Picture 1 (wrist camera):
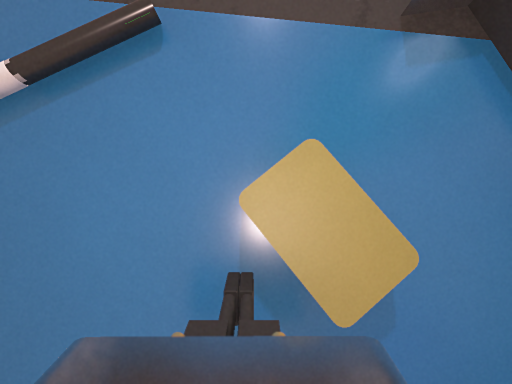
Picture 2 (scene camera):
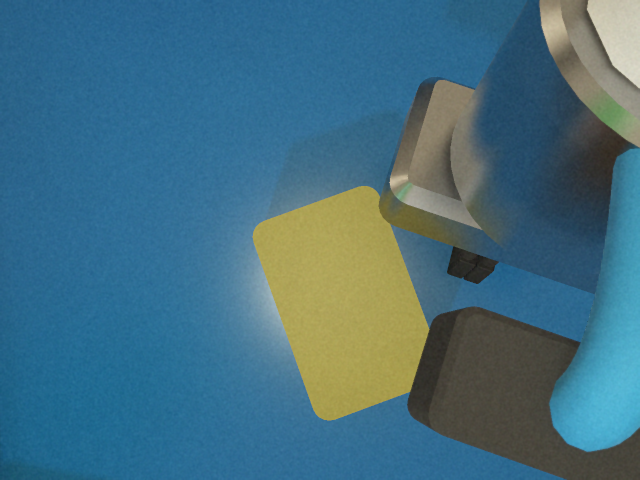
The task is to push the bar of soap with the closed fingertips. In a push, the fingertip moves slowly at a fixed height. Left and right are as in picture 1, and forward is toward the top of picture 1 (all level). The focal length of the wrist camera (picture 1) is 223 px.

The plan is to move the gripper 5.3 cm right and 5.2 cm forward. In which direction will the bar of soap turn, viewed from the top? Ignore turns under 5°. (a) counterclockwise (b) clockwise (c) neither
b

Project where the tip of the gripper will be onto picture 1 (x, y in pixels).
(326, 201)

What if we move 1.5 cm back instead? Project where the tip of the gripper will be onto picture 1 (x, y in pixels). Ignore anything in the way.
(240, 313)

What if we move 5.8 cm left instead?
(145, 287)

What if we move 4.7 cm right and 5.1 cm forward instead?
(316, 203)
